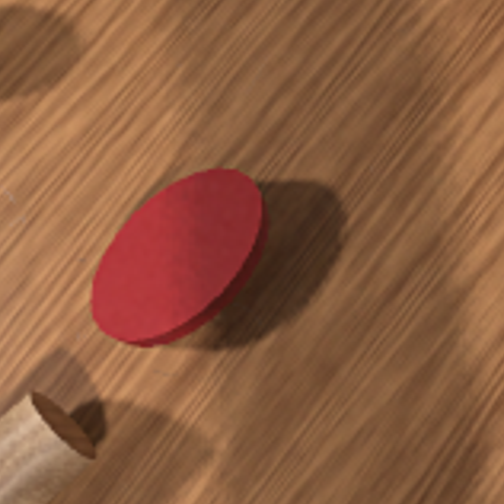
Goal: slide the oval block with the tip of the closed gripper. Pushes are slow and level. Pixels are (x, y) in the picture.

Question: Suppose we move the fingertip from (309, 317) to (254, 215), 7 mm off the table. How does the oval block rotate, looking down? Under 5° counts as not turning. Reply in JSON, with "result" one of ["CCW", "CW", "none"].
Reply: {"result": "CCW"}
